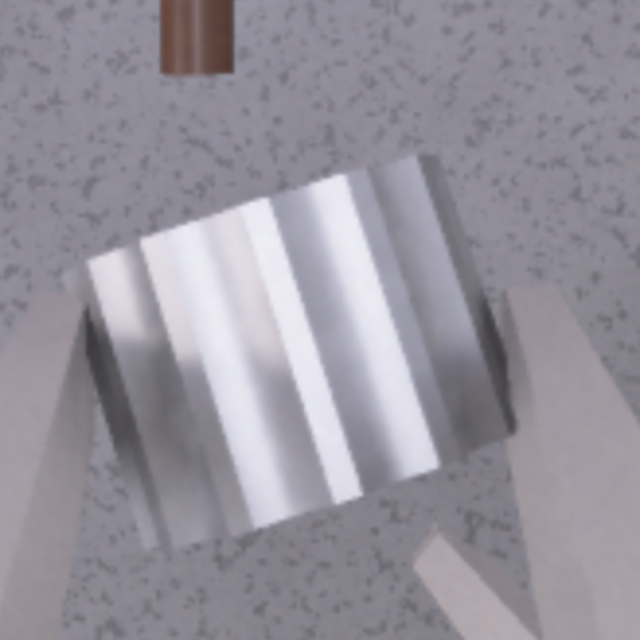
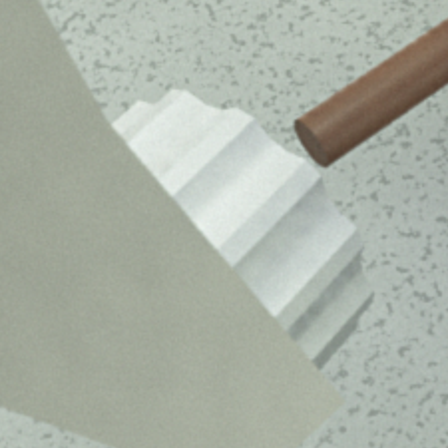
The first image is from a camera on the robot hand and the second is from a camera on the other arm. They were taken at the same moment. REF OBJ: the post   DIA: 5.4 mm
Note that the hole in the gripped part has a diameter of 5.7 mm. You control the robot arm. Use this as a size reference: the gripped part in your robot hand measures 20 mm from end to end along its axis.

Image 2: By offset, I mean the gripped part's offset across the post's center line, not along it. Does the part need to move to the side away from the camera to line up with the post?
Yes

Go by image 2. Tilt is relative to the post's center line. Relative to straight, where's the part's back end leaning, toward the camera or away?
It's leaning toward the camera.

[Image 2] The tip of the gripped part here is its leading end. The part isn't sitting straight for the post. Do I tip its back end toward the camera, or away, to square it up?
Away

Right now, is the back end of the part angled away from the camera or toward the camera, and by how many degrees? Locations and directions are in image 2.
Toward the camera, 17 degrees

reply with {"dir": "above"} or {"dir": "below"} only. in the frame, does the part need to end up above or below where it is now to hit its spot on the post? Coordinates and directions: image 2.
{"dir": "above"}

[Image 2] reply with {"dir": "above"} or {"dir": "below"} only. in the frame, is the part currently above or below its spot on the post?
{"dir": "below"}

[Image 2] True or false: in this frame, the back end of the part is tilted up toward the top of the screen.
False

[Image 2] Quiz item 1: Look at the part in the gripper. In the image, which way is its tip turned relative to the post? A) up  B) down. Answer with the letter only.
A
